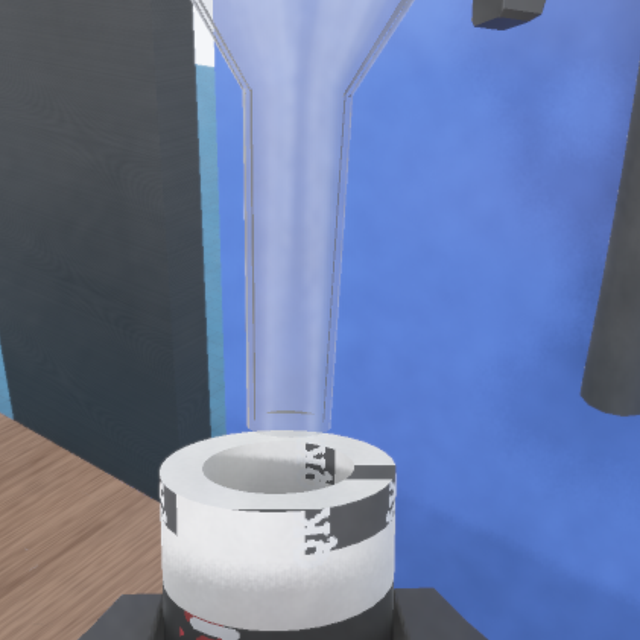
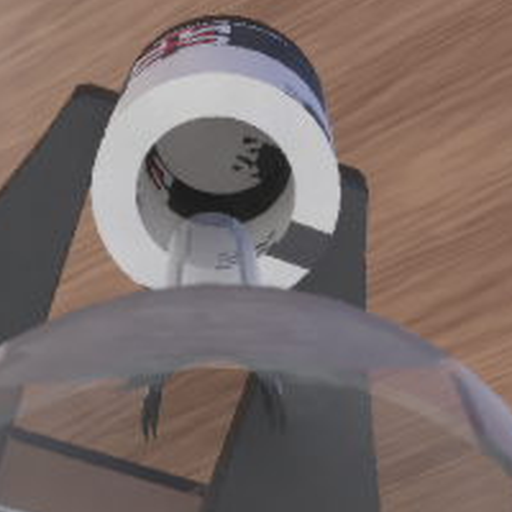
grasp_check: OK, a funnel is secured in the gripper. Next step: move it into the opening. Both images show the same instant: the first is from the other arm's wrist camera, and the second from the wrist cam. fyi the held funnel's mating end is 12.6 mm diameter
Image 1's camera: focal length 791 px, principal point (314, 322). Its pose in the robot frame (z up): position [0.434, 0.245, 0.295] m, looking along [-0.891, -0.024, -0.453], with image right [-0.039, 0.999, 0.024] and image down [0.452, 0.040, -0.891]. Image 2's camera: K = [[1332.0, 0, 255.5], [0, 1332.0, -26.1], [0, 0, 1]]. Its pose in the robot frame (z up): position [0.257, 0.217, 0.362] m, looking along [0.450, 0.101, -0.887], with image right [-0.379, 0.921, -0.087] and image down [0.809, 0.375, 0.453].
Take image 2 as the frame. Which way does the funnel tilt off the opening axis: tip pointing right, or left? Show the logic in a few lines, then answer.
Tip at (211, 253)
50 mm back along its center line: (214, 487)
If it were straight, that would be at (191, 497)
The difference has a component of 22.4 px right
At about 12.7 px/mm, that's 22.4 / 12.7 = 1.8 mm
Its back end leans asin(1.8 / 50) = 2° that way, so its tip points left
Final answer: left

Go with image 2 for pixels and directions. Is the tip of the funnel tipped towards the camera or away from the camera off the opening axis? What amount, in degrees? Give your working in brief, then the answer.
If it were straight, the funnel would be seen about 22° from end-on
It's seen about 21° from end-on
Its back end leans 22 - 21 = 1° towards the camera, so its tip points away from the camera
Final answer: 1° away

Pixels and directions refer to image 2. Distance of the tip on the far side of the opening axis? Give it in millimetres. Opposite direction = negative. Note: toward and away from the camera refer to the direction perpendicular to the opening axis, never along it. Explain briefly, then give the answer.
Image 2: tip at (211, 253), opening at (215, 193)
Image 1: tip at (288, 425), opening at (278, 465)
Let g be the gap along the axis, d the offset away from image 2's camera, and s the offset to the right in image 2
s ≈ 0.1 mm
In image 2 it looks 6.9 mm out along the axis: 0.34 g + 0.94 d = 6.9
In image 1 it looks 4.7 mm out along the axis: 0.94 g - 0.33 d + 0.08 s = 4.7
Solving: g = 6.7 mm, d = 4.9 mm
Final answer: 4.9
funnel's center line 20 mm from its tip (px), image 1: (293, 259)
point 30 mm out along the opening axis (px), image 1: (277, 228)
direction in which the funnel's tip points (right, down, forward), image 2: [-0.04, -0.16, 0.99]
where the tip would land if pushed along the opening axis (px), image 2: (213, 232)
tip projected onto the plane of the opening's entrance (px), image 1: (289, 478)

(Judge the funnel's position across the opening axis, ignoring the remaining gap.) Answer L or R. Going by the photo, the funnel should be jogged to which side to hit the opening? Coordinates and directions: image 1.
L
